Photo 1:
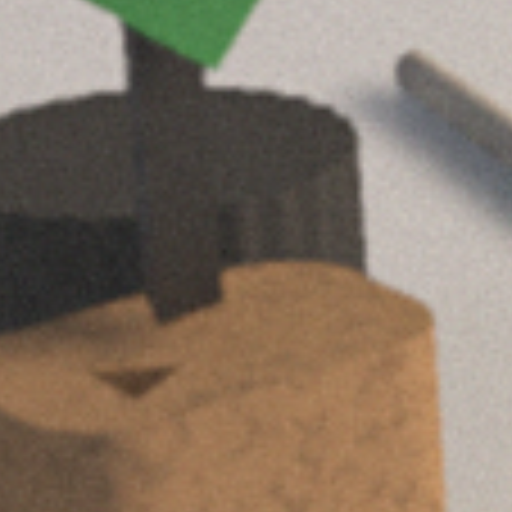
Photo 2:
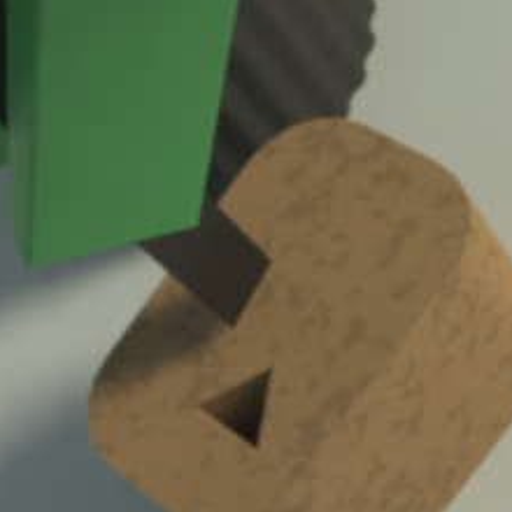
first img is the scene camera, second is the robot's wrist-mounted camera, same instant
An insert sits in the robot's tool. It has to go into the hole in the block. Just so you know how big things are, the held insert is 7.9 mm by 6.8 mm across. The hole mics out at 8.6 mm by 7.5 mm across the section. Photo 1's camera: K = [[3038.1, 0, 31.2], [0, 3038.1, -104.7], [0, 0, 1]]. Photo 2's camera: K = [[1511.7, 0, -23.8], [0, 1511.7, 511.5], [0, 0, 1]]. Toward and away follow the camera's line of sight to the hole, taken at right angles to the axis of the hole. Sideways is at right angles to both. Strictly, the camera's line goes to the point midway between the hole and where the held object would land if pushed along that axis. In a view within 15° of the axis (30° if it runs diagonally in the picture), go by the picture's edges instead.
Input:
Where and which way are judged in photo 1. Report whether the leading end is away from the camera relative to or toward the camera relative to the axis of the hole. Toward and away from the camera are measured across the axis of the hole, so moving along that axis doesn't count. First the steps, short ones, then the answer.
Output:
Photo 1: leading end at (175, 309), hole at (135, 377)
Photo 2: leading end at (235, 289), hole at (240, 407)
Let g be the gap along the axis, d the offset away from photo 1's camera, and s the offset to the right in photo 1
s ≈ 4.2 mm
In photo 1 it looks 5.8 mm out along the axis: 0.93 g + 0.37 d = 5.8
In photo 2 it looks 7.9 mm out along the axis: 0.53 g + 0.76 d - 0.39 s = 7.9
Solving: g = 1.7 mm, d = 11.3 mm
Final answer: away
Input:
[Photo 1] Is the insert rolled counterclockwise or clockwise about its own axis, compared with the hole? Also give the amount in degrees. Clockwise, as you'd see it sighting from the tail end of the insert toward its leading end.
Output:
clockwise, 22°
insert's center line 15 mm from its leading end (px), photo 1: (162, 153)
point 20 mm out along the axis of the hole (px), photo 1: (116, 161)
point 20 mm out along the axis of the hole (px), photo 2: (146, 333)
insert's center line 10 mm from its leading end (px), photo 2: (192, 248)
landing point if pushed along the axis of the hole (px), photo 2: (242, 295)
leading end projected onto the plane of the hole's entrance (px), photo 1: (177, 327)
